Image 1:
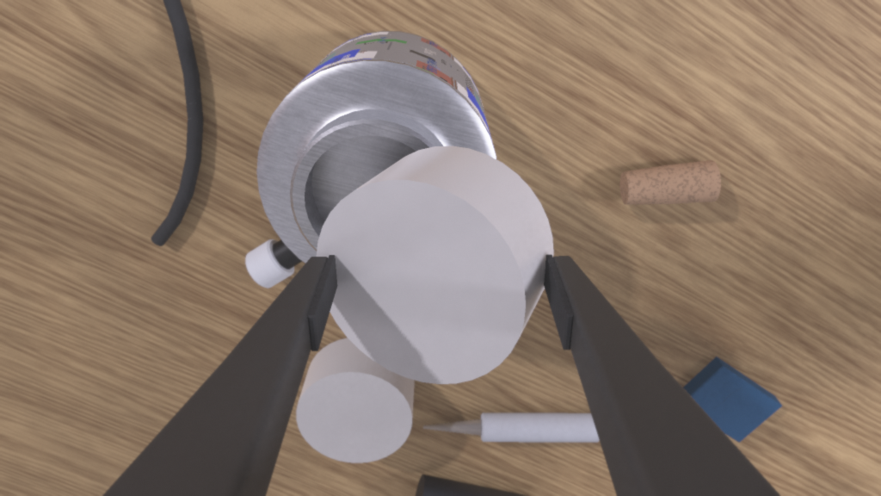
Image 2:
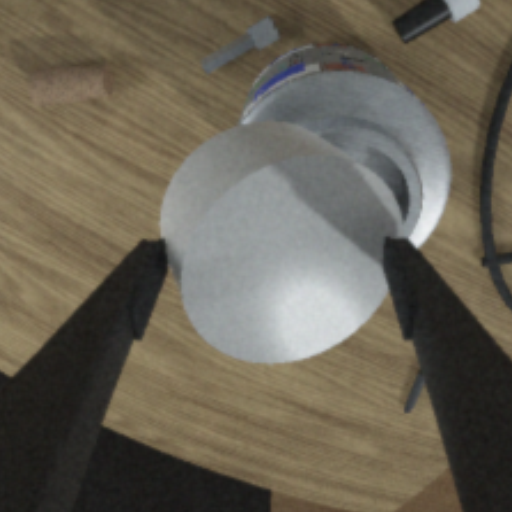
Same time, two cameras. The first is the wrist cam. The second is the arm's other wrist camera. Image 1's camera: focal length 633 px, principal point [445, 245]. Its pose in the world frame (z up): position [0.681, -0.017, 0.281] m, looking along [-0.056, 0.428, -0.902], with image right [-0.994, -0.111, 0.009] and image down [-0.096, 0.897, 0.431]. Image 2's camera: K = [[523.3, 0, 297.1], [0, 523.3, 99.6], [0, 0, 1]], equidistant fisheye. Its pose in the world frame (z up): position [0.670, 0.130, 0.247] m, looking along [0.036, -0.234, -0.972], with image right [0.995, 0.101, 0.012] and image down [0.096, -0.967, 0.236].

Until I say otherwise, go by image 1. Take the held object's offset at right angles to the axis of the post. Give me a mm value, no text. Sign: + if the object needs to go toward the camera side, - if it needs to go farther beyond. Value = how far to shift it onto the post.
2.3

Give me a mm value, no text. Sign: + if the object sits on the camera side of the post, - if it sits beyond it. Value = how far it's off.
-2.3
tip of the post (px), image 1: [373, 202]
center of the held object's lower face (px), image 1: [456, 241]
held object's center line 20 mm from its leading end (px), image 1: [430, 270]
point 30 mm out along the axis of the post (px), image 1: [363, 242]
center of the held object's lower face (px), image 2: [260, 217]
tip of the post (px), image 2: [344, 205]
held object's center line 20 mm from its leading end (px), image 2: [285, 249]
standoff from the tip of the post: 18.3 mm
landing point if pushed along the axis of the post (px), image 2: [263, 192]
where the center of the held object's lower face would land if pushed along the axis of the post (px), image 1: [455, 217]
